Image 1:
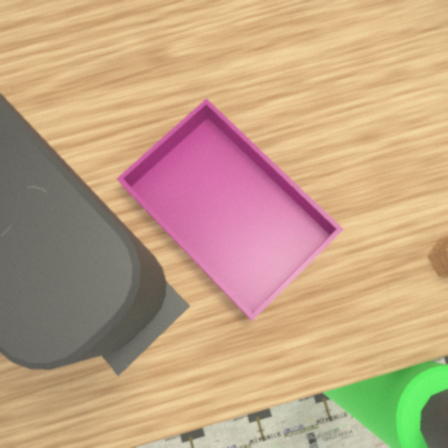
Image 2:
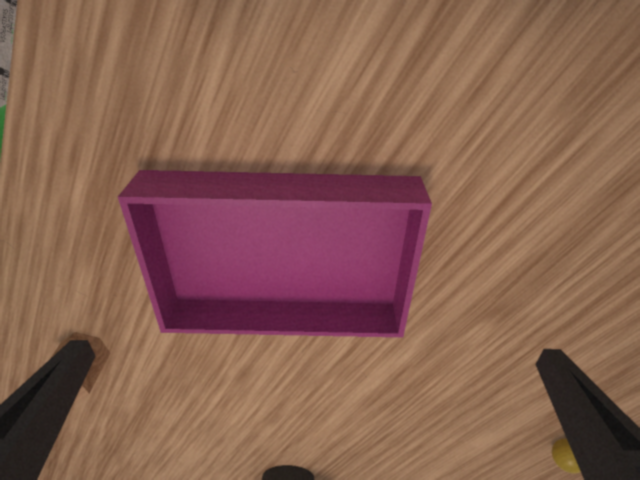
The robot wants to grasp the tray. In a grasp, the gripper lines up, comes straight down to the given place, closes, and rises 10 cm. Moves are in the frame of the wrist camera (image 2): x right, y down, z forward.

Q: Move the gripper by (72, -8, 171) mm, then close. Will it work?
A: Yes.

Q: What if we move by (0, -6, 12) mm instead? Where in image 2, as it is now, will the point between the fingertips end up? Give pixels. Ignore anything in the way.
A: (316, 316)

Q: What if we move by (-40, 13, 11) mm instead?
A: (166, 388)

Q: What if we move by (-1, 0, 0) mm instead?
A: (310, 352)

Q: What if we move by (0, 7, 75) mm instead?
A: (317, 319)
